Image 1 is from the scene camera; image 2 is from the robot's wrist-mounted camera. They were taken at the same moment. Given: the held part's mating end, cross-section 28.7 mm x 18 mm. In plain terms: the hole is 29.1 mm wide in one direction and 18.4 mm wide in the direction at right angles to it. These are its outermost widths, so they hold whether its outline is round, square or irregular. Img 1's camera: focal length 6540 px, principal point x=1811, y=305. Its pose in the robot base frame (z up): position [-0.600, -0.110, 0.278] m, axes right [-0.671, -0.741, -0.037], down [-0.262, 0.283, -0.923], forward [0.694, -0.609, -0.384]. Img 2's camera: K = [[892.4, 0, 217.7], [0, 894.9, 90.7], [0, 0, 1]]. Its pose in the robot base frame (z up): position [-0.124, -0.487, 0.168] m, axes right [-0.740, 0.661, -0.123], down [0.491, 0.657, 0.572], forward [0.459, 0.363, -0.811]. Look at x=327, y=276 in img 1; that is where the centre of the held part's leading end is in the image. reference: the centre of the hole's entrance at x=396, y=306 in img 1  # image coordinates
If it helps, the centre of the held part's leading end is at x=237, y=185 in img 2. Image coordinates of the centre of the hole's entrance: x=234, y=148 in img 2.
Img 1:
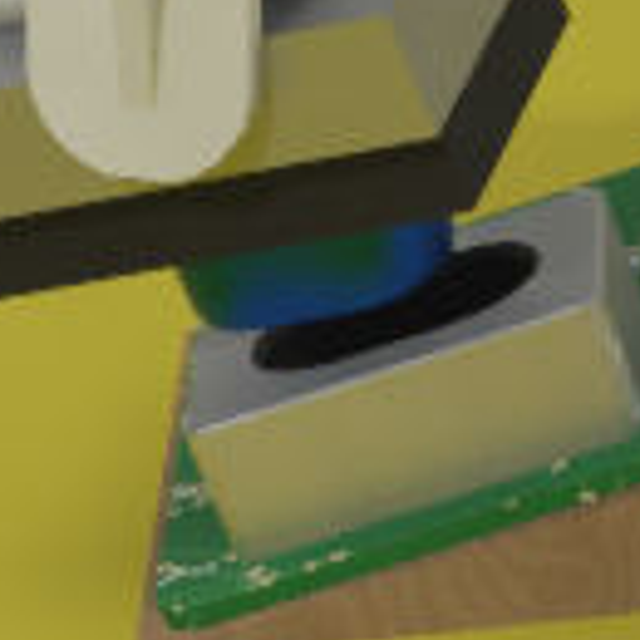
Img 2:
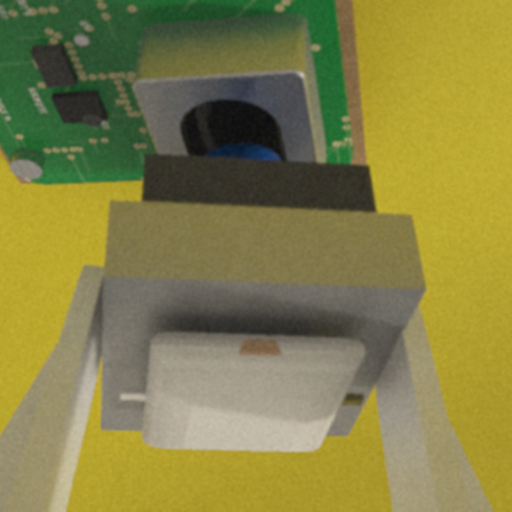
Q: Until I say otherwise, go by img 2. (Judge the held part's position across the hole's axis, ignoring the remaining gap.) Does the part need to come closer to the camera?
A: Yes.
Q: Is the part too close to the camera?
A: No.
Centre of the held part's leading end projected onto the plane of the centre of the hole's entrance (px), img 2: x=238, y=164
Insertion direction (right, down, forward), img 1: [0.27, 0.87, 0.41]
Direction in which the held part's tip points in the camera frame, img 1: [0.25, 0.83, 0.49]
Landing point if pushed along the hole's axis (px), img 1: x=346, y=322
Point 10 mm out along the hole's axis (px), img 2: x=231, y=188
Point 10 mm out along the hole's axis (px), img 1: x=360, y=220
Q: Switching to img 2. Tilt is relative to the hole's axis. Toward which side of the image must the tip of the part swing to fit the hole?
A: Right
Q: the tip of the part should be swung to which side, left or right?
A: right
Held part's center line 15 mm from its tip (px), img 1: x=274, y=152
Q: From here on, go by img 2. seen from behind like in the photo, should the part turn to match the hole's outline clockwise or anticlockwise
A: anticlockwise
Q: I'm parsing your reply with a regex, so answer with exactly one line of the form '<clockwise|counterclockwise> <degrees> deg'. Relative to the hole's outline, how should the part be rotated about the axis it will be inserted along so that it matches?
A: counterclockwise 16.5 deg
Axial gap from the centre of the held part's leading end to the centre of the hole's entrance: 5 mm
